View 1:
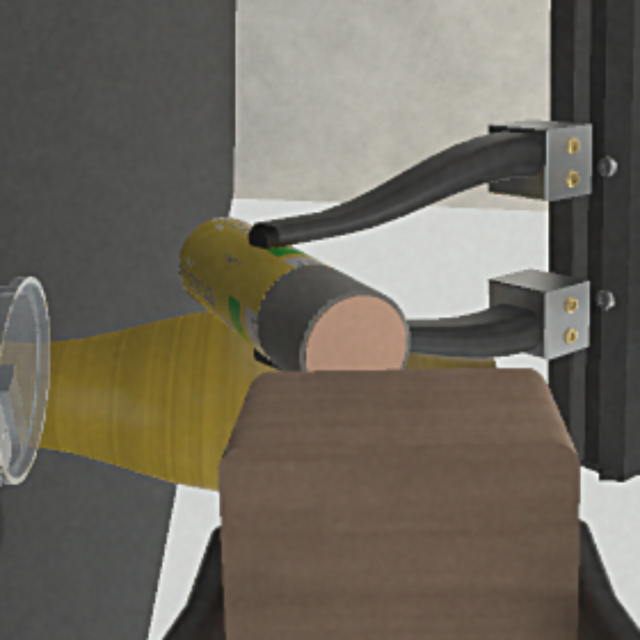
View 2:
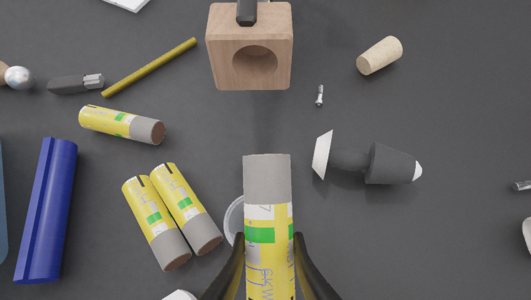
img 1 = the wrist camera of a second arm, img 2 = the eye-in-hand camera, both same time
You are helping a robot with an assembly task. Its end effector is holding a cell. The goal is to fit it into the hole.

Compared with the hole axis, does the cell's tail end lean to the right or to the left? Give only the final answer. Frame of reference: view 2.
right
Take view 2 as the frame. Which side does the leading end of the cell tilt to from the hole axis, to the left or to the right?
left
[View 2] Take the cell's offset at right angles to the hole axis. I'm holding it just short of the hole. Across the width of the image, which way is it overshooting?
To the right.
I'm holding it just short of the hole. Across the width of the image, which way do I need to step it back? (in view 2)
To the left.
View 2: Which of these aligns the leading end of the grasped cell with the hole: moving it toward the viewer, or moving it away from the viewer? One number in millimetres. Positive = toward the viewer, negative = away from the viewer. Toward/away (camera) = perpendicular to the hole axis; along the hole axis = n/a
+8.9
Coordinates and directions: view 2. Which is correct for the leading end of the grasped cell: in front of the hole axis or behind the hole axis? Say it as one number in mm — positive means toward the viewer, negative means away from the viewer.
-8.9
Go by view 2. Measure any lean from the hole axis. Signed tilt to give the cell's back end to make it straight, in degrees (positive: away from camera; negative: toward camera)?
-27°
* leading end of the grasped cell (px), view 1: [357, 349]
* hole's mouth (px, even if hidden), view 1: [417, 500]
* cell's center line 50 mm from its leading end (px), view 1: [253, 282]
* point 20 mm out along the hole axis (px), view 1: [414, 440]
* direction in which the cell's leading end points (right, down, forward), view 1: [0.47, 0.19, -0.86]
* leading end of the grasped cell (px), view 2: [266, 155]
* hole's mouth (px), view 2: [255, 63]
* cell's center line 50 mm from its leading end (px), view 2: [270, 270]
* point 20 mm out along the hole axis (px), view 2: [254, 94]
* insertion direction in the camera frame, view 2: [0.00, -0.86, 0.51]
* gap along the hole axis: 47.1 mm
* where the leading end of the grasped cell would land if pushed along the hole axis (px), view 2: [266, 76]
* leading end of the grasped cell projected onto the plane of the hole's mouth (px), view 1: [345, 461]
